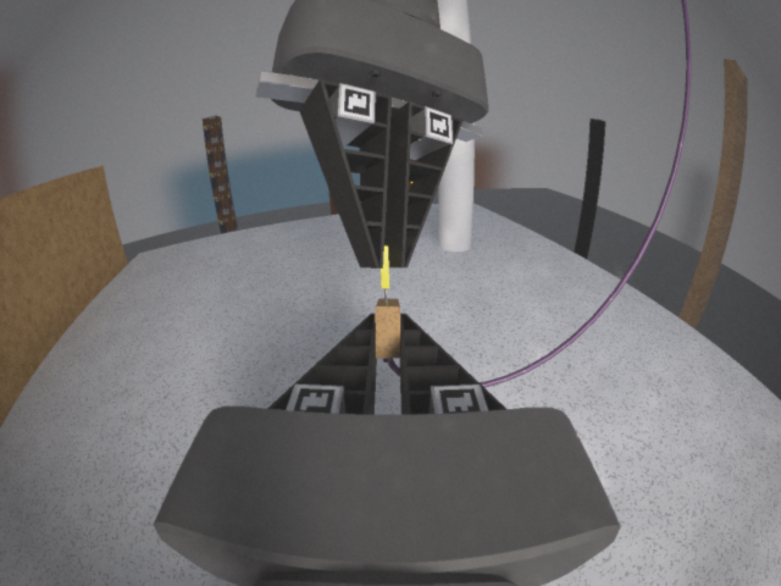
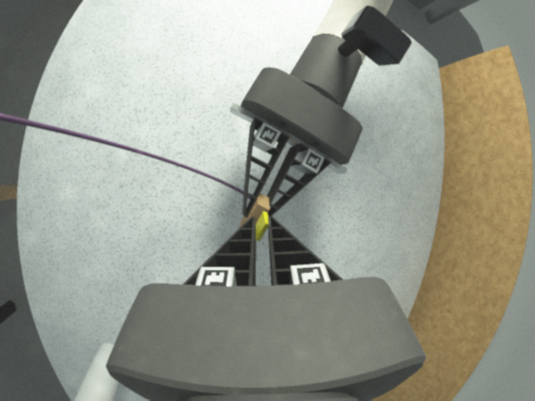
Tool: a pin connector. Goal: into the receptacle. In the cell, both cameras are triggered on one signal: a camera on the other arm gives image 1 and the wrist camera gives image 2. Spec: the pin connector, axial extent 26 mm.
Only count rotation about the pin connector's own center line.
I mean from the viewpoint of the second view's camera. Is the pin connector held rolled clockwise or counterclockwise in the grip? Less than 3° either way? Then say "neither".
clockwise
